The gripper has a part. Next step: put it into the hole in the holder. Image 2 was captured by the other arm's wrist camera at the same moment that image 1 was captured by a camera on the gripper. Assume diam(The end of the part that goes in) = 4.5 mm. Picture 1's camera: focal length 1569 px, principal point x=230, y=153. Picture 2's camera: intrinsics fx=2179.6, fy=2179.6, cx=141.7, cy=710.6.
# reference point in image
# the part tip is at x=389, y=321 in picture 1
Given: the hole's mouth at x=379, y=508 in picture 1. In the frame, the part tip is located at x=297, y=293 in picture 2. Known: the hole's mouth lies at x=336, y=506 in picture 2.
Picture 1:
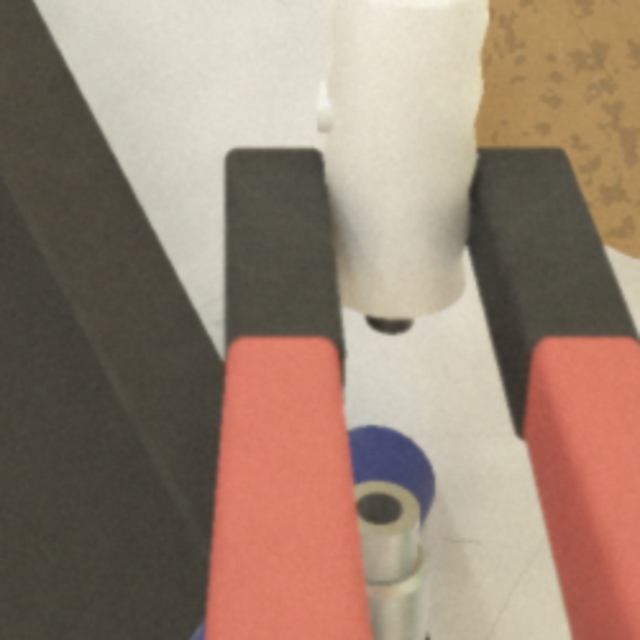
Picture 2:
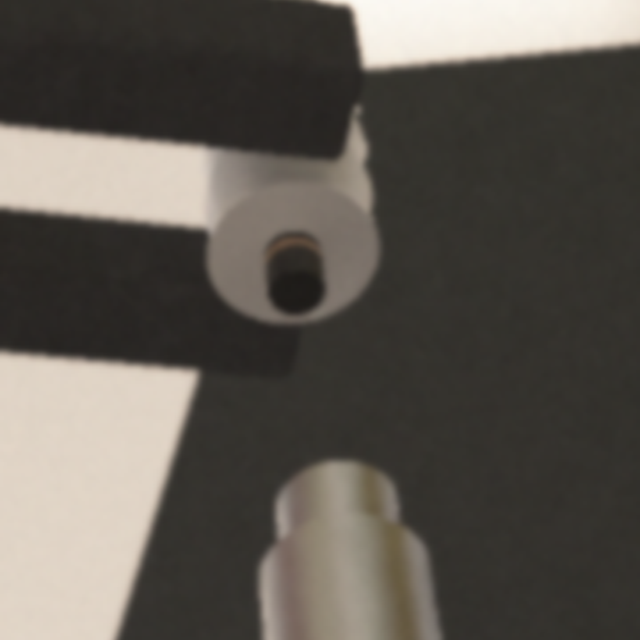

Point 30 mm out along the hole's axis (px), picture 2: x=305, y=237
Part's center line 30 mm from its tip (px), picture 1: x=407, y=19
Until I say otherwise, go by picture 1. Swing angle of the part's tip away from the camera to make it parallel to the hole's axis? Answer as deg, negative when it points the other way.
0
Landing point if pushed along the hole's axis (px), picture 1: x=378, y=516
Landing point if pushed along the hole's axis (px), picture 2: x=320, y=506
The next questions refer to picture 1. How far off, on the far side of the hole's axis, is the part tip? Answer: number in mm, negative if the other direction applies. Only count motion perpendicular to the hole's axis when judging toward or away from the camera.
-1.1
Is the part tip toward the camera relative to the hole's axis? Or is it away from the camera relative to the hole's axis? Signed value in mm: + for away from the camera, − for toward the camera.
-1.1
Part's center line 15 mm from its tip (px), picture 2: x=284, y=175
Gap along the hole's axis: 23.1 mm
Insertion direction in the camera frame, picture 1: [0.00, 0.88, 0.48]
